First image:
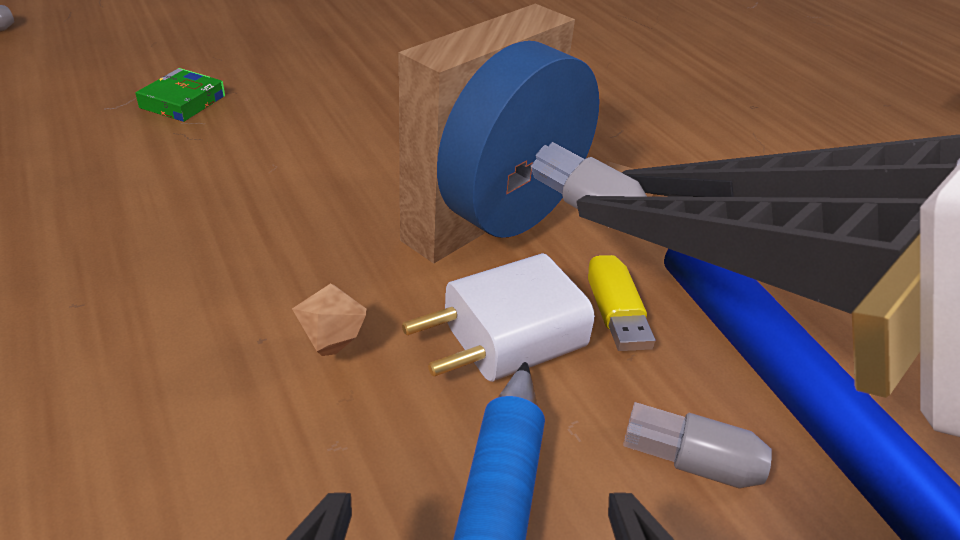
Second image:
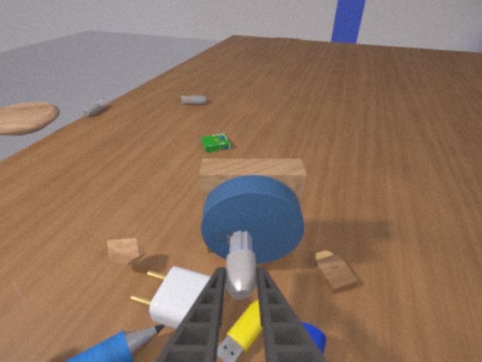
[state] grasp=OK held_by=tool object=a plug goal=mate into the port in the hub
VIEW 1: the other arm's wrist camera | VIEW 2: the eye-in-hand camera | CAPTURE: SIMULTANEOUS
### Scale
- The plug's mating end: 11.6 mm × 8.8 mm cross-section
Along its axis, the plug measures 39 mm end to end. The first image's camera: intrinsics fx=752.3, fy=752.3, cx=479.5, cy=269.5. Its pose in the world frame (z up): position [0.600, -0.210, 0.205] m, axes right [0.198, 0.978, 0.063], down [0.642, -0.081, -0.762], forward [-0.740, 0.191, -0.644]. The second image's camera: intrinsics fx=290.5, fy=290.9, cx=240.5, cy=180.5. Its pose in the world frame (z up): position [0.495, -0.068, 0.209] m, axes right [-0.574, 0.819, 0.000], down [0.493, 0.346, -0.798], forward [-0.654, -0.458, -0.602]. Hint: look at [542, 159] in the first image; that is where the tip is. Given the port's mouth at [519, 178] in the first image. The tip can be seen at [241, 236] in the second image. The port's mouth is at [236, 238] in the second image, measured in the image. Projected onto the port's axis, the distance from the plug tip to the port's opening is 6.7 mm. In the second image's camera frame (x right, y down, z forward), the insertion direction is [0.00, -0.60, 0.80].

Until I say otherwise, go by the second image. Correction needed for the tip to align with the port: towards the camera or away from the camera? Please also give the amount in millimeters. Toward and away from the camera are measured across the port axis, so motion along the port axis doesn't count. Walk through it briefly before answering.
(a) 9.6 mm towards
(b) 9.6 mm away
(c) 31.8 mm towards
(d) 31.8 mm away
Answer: The second image: tip at [241, 236], port at [236, 238]
The first image: tip at [542, 159], port at [519, 178]
Let g be the gap along the axis, d the offset away from the second image's camera, and s the offset to the right in the second image
s ≈ 2.6 mm
In the second image it looks -1.4 mm out along the axis: 0.75 g + 0.67 d - 0.01 s = -1.4
In the first image it looks -9.1 mm across the axis (down is positive): 0.78 d - 0.63 s = -9.1
Solving: g = 6.7 mm, d = -9.6 mm
Answer: b
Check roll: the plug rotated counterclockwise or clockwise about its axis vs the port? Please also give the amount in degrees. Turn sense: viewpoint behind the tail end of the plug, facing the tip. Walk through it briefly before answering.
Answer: Across its tip, its midline runs from [232, 239] to [249, 233]
Matched to the port, that would run from [231, 236] to [250, 236]
So it's rolled about 27° counterclockwise
Answer: 27 deg counterclockwise
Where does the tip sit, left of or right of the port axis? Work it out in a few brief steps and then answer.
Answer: Tip at [241, 236], port at [236, 238]
Gap along the axis ≈ 6.7 mm
Pushed straight in, it lands at [241, 228]
Its miss has a component of 4.0 px right
Scale that way ≈ 1.53 px/mm
Offset = 4.0 / 1.53 = 2.6 mm
Answer: Right
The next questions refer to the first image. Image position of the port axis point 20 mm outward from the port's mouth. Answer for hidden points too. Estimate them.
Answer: [564, 203]
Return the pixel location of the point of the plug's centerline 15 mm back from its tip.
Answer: [577, 179]
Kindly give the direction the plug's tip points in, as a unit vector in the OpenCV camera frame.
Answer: [-0.72, -0.49, 0.48]
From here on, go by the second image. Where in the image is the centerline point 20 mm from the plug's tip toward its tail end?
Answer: [241, 263]
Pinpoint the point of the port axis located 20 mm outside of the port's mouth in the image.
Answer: [236, 264]
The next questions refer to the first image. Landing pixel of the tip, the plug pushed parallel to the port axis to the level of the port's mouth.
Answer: [527, 151]
